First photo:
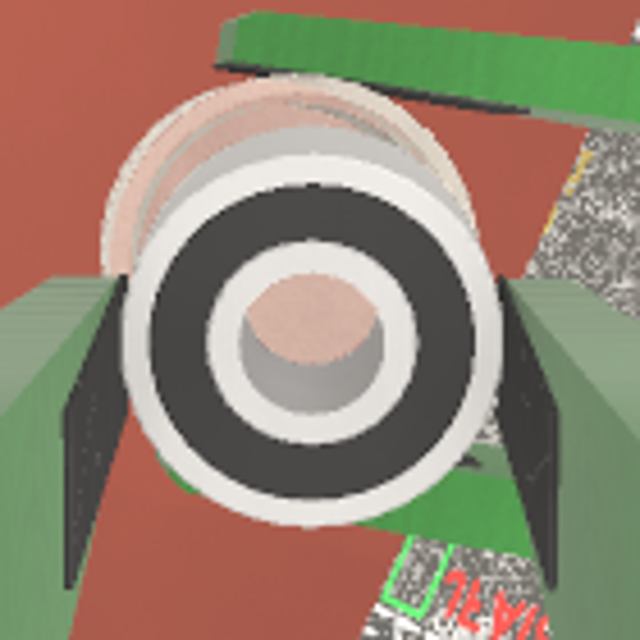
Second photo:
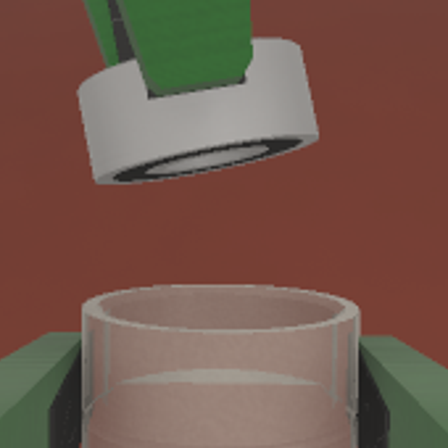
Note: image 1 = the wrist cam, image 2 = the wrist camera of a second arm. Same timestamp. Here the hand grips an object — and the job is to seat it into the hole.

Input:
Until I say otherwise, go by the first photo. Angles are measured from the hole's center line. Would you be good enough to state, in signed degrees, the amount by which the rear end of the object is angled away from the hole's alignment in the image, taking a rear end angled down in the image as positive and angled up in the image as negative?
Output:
+11°
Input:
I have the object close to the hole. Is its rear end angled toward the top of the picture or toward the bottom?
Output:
Bottom
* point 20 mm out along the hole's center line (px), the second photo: [222, 167]
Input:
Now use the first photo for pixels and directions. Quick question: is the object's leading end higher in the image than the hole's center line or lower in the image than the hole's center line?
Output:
lower
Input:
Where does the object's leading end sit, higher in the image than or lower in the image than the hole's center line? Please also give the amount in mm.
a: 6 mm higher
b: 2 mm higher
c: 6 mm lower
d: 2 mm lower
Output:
d
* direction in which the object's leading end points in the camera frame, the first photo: [0.00, -0.12, 0.99]
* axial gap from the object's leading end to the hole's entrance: 21 mm
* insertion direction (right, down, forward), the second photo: [-0.01, 1.00, 0.06]
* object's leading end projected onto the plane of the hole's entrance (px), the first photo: [280, 280]
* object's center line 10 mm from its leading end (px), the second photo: [194, 93]
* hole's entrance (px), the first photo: [297, 261]
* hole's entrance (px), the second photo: [221, 305]
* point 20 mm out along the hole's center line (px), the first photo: [330, 277]
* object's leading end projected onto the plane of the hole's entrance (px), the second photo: [206, 303]
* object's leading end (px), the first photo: [312, 299]
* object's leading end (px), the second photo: [207, 160]
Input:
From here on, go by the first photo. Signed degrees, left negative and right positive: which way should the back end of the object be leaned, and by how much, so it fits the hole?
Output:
+9°
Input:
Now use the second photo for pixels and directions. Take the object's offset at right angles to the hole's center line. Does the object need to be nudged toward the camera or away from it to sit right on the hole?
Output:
Toward it
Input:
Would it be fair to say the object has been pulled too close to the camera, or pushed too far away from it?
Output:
pushed
